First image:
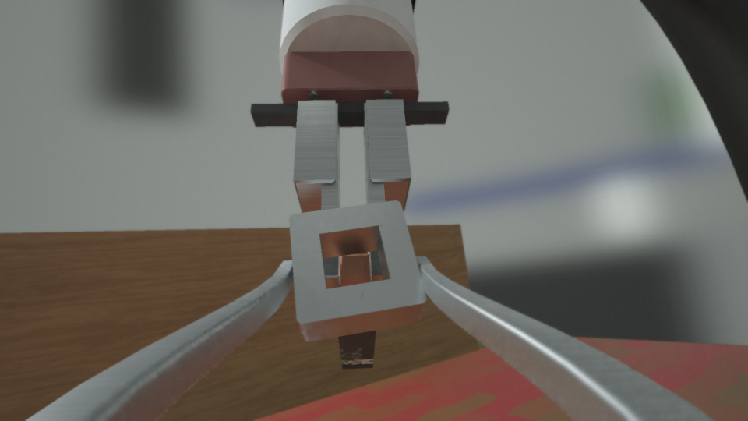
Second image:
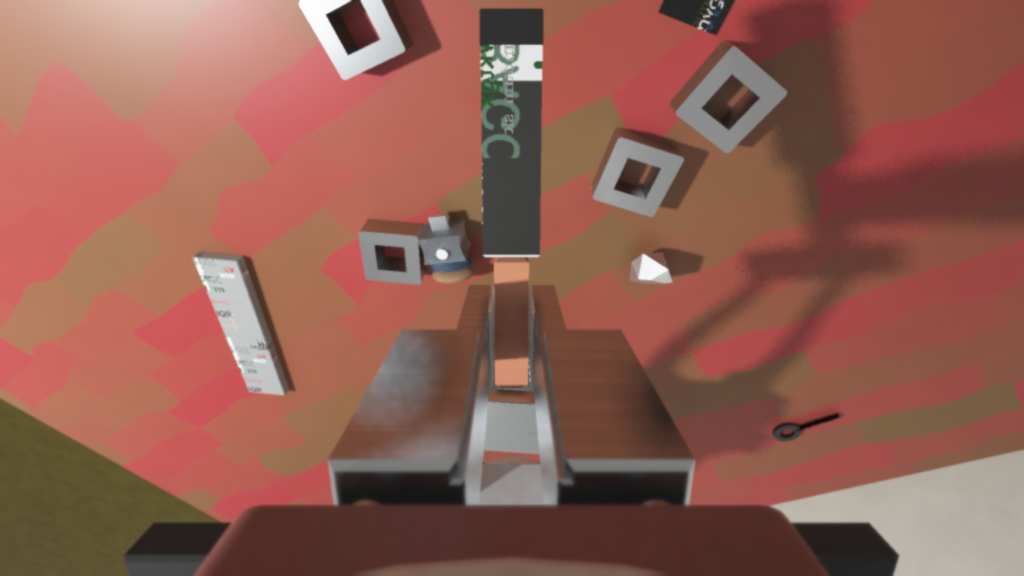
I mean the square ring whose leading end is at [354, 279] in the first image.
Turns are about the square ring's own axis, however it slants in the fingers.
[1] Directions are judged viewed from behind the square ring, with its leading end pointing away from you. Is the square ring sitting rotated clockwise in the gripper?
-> no

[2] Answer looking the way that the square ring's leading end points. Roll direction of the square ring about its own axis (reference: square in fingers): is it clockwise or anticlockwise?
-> anticlockwise

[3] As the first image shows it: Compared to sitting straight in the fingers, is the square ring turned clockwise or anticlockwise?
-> anticlockwise

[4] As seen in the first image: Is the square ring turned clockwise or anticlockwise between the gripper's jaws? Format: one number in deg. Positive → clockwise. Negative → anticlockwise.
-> -7.6
